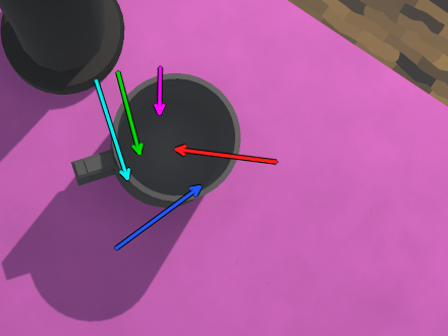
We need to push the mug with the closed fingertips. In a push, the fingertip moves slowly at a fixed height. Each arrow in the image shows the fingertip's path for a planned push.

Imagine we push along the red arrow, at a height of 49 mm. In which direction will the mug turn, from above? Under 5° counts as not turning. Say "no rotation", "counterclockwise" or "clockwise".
no rotation
